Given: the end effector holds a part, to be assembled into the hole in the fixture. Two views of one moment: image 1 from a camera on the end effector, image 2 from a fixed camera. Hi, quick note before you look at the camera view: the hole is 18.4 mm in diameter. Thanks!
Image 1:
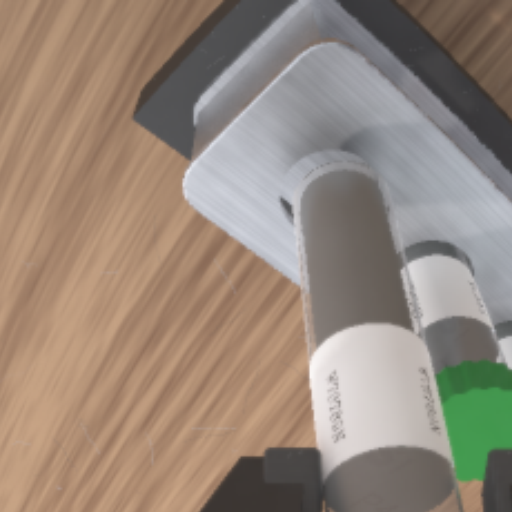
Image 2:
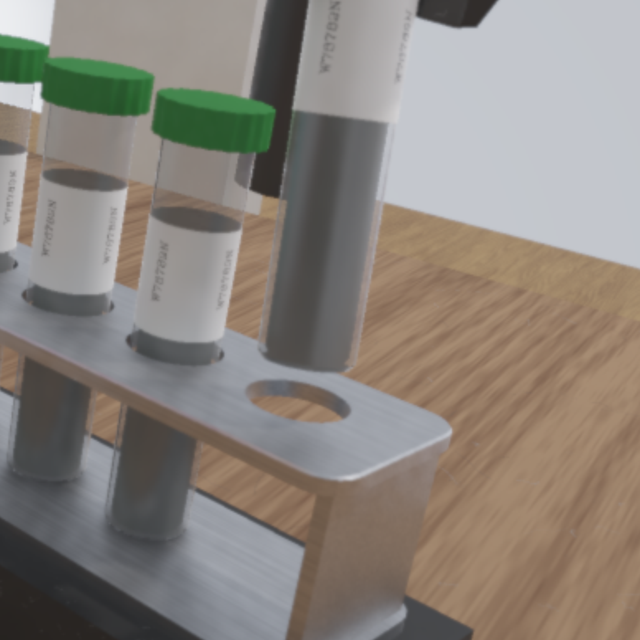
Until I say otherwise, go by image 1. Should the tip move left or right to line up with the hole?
Left
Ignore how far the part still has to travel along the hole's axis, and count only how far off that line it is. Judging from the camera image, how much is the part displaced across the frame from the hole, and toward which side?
1.7 mm toward the right
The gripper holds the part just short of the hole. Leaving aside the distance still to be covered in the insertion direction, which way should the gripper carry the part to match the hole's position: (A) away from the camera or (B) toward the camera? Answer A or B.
A
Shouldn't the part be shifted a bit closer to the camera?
No
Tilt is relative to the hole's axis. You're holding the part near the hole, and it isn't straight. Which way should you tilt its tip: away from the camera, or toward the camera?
away
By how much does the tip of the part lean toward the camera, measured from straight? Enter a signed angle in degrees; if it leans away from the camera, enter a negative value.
8°
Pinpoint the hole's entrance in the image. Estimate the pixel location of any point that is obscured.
[330, 195]
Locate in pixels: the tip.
[340, 197]
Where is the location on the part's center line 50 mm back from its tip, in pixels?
[379, 421]
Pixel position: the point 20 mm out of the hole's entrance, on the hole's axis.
[340, 249]
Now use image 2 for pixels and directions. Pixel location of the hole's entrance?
[297, 400]
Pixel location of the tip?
[305, 361]
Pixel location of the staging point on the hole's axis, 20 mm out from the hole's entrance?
[320, 289]
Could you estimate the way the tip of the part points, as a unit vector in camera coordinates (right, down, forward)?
[-0.13, 0.97, 0.20]
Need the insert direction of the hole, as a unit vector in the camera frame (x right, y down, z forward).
[-0.15, 0.93, 0.34]
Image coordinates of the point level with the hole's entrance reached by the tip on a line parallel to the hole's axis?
[295, 408]
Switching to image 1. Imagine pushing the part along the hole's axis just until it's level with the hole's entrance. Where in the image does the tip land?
[336, 176]
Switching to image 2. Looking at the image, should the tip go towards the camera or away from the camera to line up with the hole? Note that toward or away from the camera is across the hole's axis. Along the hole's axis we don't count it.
Away
